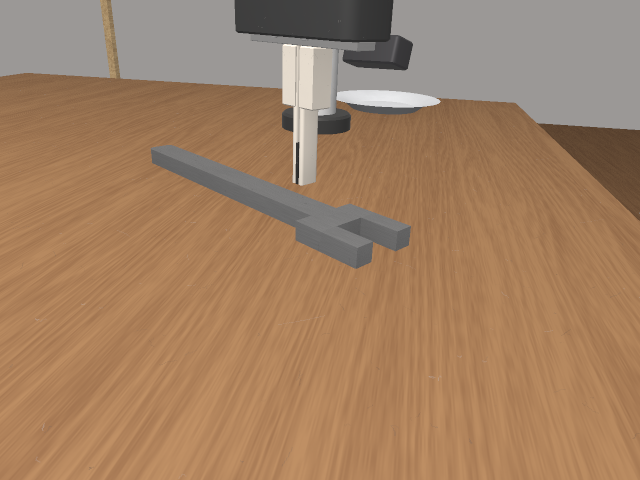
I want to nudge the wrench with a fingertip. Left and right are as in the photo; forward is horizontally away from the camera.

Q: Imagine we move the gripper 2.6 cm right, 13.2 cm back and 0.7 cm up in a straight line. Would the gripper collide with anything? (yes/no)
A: yes
